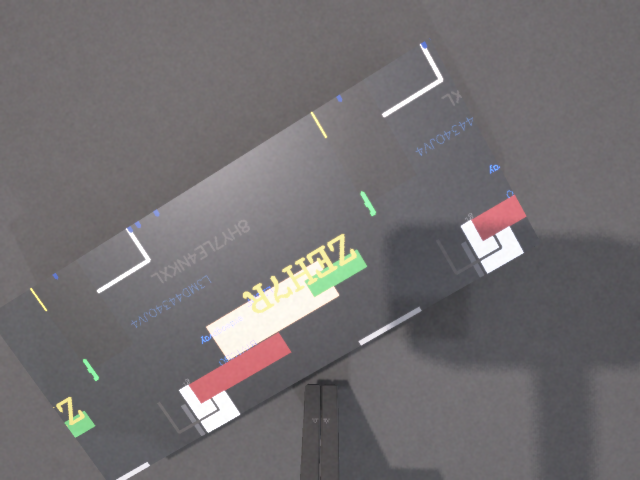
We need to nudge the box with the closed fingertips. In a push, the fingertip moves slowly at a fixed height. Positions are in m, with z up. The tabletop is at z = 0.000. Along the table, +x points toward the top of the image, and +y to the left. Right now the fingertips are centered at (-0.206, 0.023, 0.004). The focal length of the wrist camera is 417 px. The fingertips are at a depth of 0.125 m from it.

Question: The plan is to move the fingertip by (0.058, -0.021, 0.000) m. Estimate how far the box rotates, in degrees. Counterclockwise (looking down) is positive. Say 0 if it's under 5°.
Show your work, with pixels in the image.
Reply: The push goes from (321, 398) to (396, 205).
In the image, it goes mostly up.
The center of mass is at (264, 271). Projected to the push's height, it's at (267, 266).
The push's line passes right of the center of mass.
Pushing up, right of the center of mass, turns it counterclockwise.
Answer: 22

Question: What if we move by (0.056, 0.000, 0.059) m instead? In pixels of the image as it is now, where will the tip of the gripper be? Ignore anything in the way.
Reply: (317, 237)

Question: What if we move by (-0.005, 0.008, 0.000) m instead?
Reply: (295, 413)

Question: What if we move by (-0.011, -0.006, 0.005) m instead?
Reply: (340, 441)
